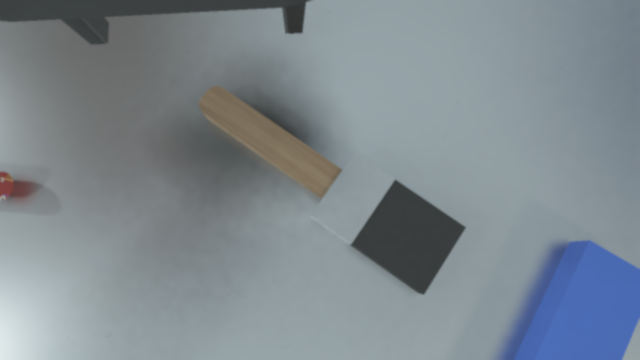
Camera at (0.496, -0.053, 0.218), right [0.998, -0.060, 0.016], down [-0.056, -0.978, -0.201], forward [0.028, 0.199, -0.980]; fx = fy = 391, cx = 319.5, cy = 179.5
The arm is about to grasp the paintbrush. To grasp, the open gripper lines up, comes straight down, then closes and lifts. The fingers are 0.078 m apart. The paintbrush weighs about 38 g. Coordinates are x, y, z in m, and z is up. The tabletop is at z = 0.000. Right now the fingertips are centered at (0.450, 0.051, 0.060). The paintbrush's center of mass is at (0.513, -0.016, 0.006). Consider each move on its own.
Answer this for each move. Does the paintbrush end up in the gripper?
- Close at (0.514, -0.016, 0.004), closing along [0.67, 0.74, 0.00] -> Yes
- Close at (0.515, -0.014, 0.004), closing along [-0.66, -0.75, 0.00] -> Yes
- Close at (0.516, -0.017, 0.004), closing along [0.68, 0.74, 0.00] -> Yes
